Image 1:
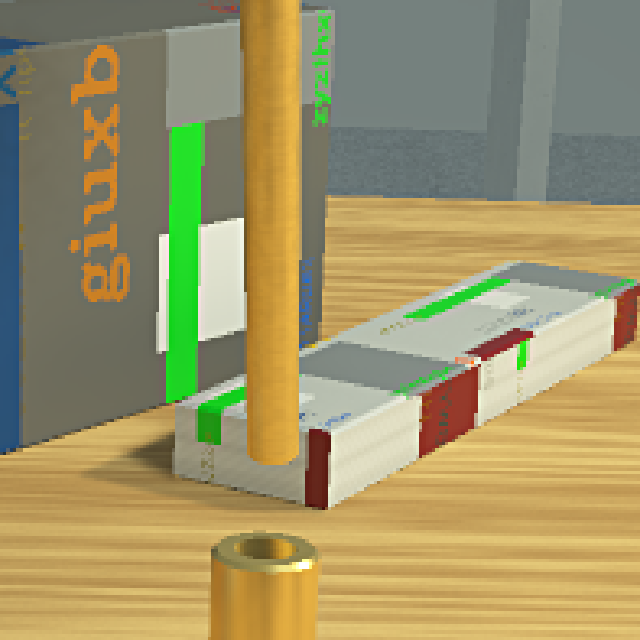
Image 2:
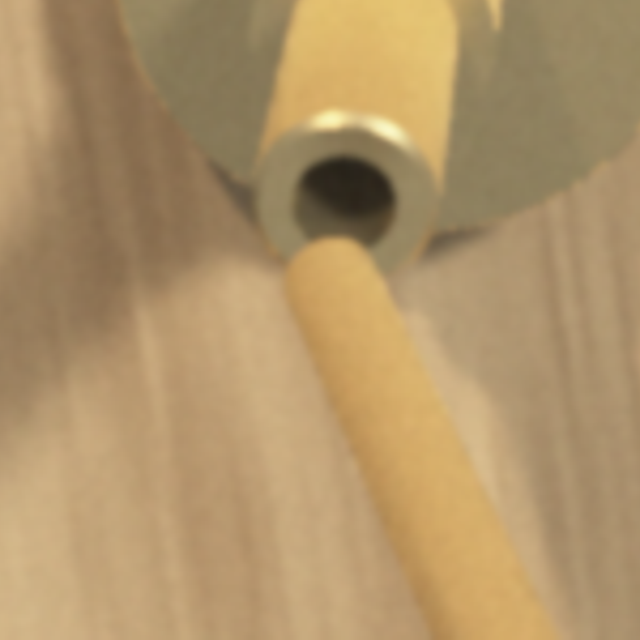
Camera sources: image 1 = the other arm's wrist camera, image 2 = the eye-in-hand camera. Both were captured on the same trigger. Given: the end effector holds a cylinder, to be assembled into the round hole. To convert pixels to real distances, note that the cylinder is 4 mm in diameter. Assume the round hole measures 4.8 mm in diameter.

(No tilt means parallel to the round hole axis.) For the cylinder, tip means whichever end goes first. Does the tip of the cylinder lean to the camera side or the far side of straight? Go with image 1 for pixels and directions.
It leans to the far side, by 17°.
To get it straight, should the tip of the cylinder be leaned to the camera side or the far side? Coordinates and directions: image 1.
Lean it 17° to the camera side.
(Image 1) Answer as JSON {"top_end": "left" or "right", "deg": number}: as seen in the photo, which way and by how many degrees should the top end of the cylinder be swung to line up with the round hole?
{"top_end": "right", "deg": 2}
